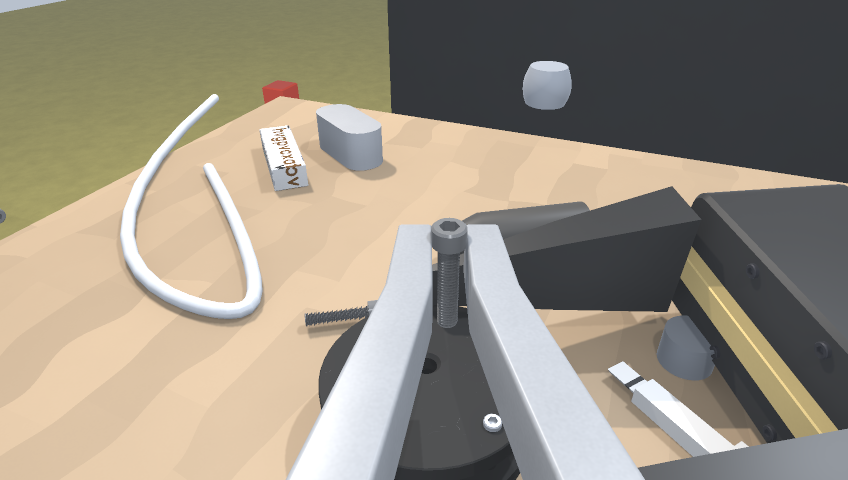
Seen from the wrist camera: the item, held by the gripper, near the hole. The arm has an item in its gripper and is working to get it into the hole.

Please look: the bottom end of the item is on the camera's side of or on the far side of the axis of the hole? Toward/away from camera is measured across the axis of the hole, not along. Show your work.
Bottom at (447, 321), hole at (426, 363)
Gap along the axis ≈ 30.6 mm
Pushed straight in, it lands at (445, 394)
Its miss has a component of 31.0 px towards the camera
Scale that way ≈ 2.32 px/mm
Offset = 31.0 / 2.32 = 13.4 mm
So: Camera's side

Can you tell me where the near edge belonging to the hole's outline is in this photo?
(426, 371)

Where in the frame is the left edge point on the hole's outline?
(415, 362)

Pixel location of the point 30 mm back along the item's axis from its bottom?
(449, 234)

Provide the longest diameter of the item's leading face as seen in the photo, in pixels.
20 px

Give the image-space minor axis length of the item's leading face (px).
14 px

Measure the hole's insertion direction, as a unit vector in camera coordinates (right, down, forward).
[0.00, 0.84, 0.55]

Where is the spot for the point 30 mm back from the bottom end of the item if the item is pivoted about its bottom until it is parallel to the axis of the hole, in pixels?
(449, 233)
